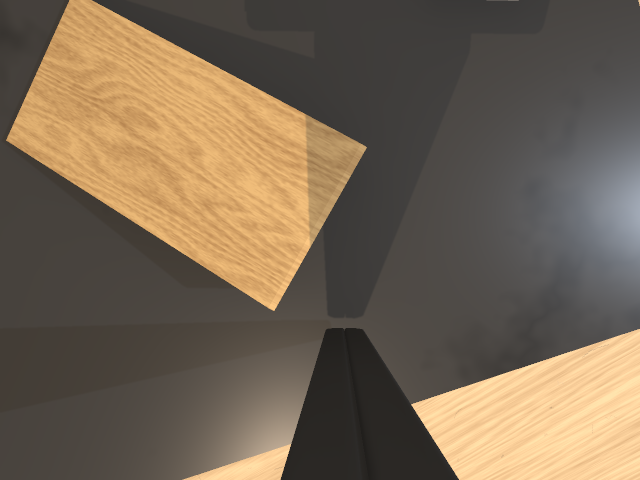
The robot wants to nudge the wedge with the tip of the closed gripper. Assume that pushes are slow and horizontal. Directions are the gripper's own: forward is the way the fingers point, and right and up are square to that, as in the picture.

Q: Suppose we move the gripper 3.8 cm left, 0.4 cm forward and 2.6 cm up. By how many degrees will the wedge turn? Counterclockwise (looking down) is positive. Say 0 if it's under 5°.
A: -13
